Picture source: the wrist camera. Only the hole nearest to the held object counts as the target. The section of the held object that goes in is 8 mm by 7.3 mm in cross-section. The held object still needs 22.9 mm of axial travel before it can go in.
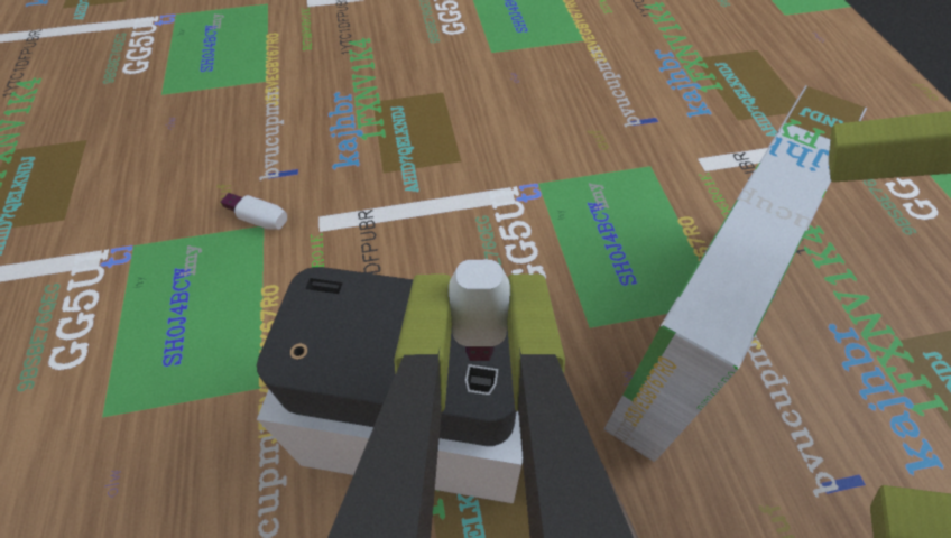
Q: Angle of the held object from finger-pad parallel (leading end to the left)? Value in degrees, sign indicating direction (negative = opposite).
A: 0
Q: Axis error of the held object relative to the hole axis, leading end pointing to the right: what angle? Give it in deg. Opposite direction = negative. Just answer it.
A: 0
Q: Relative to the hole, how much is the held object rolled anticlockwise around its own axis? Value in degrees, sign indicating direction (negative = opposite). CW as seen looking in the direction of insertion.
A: 10
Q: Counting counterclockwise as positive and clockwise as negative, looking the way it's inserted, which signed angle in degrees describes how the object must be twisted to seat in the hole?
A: -10°
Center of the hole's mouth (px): [481, 379]
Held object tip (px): [479, 349]
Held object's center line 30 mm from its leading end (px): [479, 293]
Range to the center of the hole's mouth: 18.2 cm
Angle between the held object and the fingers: 59°
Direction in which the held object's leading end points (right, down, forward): [0.01, 0.57, 0.82]
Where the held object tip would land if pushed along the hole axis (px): [479, 381]
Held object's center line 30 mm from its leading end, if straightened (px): [479, 293]
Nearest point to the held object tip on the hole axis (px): [481, 347]
